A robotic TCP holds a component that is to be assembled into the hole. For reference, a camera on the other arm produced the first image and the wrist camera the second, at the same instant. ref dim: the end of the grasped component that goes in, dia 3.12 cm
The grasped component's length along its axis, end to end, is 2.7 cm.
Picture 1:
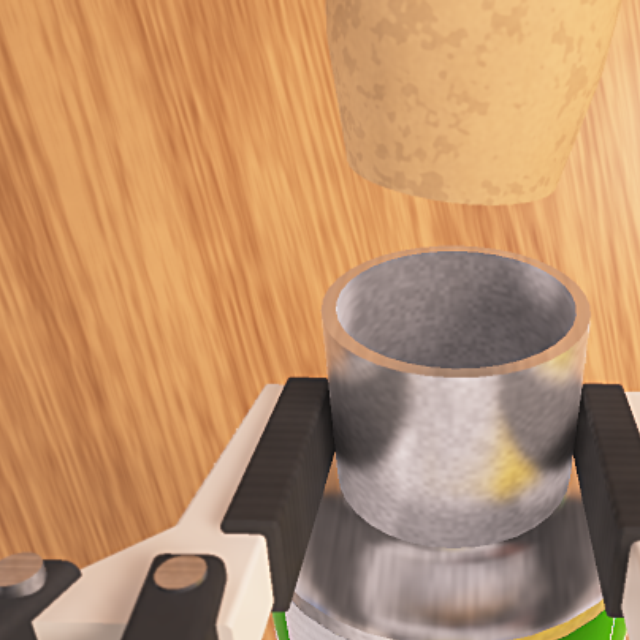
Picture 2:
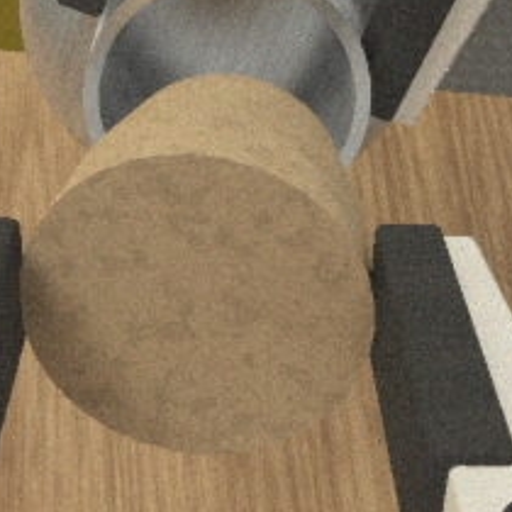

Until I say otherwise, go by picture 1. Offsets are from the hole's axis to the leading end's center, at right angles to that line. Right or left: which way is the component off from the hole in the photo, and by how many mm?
Left, 1 mm
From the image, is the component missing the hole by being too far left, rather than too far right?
Yes
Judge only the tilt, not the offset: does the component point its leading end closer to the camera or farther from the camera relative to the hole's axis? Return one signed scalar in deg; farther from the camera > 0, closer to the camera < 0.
-3
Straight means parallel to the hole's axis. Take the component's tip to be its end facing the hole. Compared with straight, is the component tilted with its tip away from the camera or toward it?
It's tilted with its tip toward the camera.
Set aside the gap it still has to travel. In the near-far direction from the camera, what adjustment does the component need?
Move it nearer the camera.
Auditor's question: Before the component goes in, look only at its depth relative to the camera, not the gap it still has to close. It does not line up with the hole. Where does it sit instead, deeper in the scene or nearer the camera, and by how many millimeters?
Deeper in the scene, 2 mm
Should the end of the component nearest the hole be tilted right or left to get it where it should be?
right
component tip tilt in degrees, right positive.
-6
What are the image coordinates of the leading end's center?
(453, 169)
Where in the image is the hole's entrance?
(456, 302)
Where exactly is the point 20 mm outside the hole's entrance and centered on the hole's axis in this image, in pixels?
(458, 154)
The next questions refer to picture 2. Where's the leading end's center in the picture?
(227, 181)
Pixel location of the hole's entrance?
(227, 103)
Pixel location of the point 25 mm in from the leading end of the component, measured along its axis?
(197, 303)
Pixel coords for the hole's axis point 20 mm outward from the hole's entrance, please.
(227, 173)
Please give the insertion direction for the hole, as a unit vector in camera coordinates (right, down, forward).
[-0.01, -0.49, 0.87]
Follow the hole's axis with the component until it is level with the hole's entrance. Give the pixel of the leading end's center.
(226, 119)
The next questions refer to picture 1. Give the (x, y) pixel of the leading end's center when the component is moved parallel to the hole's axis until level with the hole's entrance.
(452, 295)
